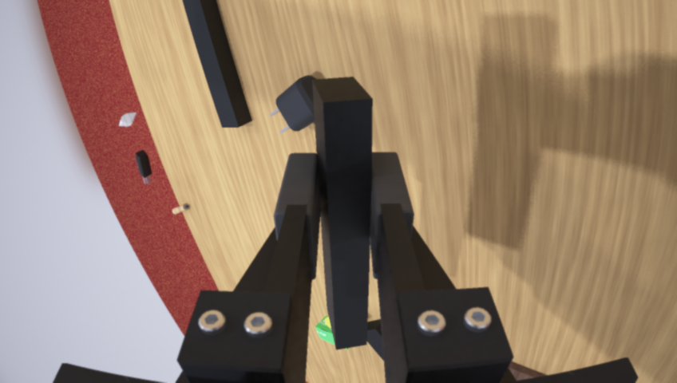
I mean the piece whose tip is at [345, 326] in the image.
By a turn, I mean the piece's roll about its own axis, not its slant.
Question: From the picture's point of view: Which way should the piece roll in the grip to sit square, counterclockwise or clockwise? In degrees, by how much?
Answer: 11° clockwise
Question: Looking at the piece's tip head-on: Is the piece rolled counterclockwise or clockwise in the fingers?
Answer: clockwise
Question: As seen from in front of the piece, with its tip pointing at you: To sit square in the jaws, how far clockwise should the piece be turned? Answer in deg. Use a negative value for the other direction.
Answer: -11
